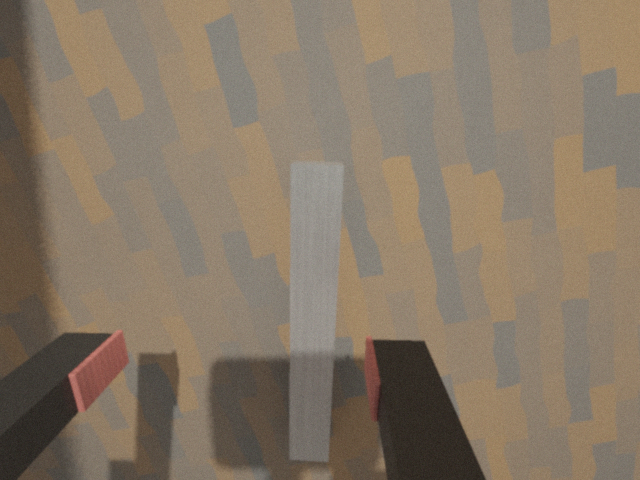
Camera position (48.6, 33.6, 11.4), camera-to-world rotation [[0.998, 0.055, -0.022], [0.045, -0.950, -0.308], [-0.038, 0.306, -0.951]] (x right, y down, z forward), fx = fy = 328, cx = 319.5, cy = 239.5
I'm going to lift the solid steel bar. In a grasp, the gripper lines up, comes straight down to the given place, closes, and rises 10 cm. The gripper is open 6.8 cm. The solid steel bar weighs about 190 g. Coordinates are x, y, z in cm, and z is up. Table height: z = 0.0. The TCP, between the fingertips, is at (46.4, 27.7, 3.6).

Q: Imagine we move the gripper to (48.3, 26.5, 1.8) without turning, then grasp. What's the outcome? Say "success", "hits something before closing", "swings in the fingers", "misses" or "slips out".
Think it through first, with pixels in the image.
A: Open fingertips: (216, 346) and (412, 351)
Their height above the table: 1.8 cm
Way in: clear.
Between the pads: nothing. They close 0.5 cm short of it.
Answer: misses
